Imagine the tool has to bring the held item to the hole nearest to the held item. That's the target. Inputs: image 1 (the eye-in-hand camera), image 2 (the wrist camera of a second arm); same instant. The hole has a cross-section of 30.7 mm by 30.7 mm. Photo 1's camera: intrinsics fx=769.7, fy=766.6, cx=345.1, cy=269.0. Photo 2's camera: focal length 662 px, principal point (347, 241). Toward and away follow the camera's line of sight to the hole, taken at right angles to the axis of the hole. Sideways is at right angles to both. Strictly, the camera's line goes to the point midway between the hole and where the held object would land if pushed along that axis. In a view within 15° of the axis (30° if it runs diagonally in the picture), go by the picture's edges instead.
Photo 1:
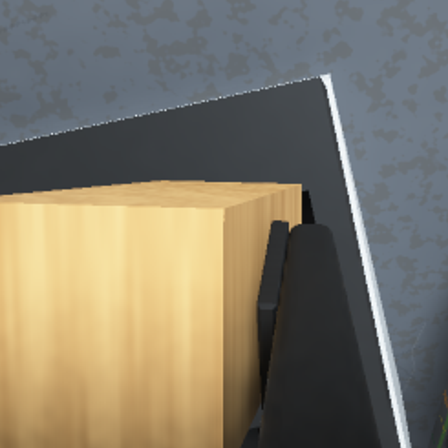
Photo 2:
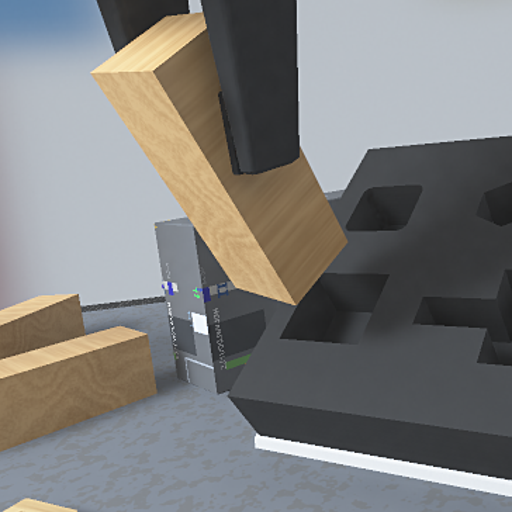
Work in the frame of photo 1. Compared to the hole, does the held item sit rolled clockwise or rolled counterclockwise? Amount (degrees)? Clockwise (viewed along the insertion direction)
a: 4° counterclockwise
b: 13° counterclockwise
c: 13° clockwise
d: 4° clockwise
c
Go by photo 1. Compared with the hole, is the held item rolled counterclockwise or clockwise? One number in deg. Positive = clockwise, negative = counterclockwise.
13
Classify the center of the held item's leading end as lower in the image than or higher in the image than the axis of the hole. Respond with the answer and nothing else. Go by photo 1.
higher
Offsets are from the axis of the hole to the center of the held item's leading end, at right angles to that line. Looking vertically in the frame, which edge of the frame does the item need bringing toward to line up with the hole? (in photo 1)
The bottom edge
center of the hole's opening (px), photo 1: (257, 268)
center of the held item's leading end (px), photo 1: (231, 251)
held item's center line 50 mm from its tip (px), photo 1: (161, 296)
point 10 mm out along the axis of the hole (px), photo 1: (250, 274)
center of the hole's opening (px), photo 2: (334, 306)
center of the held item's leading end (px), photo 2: (291, 264)
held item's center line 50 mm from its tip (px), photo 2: (213, 132)
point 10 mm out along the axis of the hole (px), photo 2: (323, 286)
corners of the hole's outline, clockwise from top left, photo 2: (315, 272), (389, 274), (357, 344), (279, 338)
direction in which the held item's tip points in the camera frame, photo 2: [0.36, 0.72, 0.59]
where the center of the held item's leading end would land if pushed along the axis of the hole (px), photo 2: (325, 322)
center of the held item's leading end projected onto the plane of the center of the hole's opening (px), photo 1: (253, 237)
